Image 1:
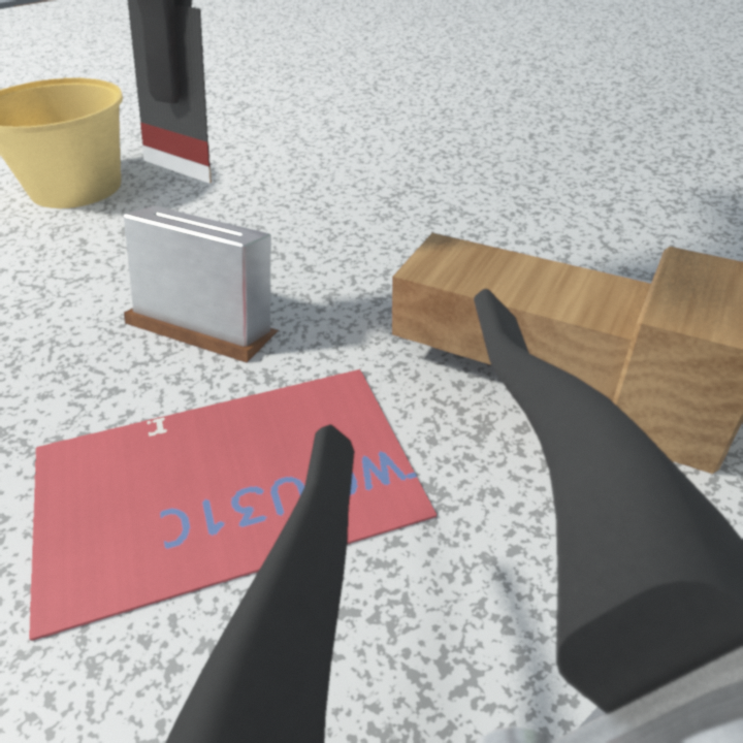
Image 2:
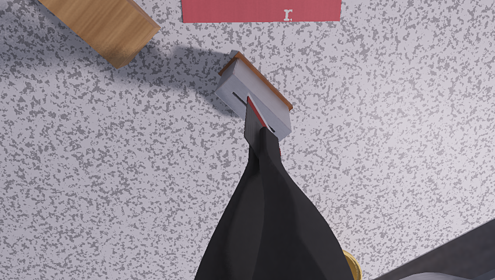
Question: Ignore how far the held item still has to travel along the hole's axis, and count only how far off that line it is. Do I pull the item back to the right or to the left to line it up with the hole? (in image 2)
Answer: left

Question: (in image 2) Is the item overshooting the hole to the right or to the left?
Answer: right

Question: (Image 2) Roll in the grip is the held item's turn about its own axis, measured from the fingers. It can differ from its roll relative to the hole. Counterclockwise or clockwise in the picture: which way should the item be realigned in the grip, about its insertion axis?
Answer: counterclockwise

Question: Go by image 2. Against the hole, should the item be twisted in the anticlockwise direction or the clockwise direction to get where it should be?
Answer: anticlockwise

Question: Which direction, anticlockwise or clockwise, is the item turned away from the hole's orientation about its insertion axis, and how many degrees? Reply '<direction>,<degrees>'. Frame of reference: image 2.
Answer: clockwise,15

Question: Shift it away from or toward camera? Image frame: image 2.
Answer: Away

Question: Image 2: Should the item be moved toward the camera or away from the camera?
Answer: away from the camera

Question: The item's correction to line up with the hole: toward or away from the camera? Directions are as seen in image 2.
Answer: Away
